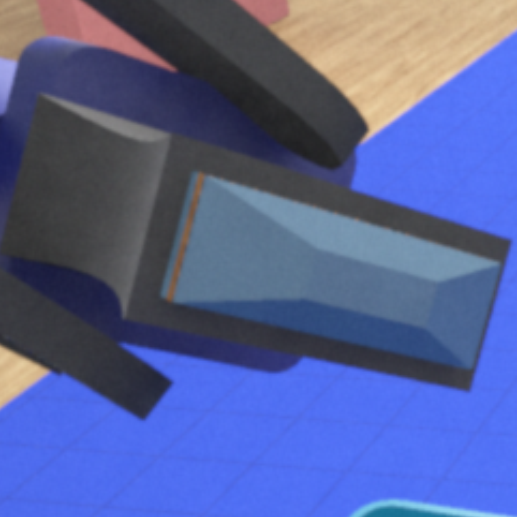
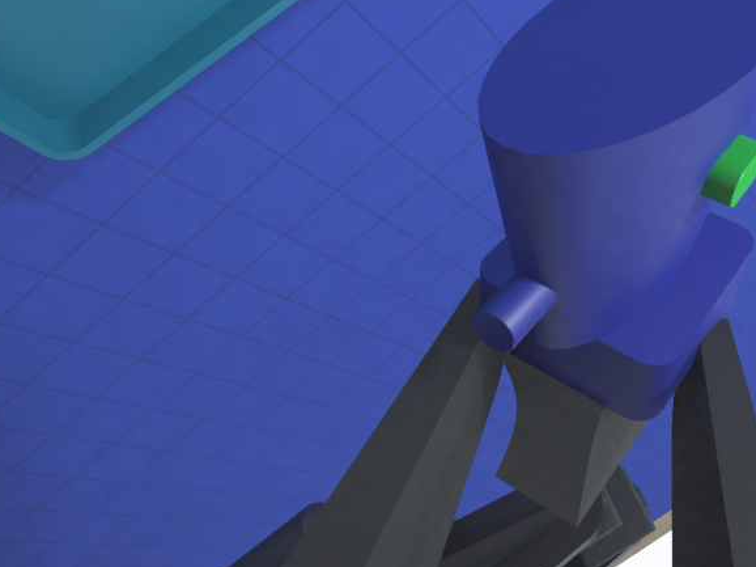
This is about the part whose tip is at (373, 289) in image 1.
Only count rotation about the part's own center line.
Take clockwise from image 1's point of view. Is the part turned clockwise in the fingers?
no
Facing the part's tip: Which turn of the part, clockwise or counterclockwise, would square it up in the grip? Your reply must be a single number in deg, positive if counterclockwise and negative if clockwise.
-23.2
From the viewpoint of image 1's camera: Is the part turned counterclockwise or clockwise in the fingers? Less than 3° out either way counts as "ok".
counterclockwise
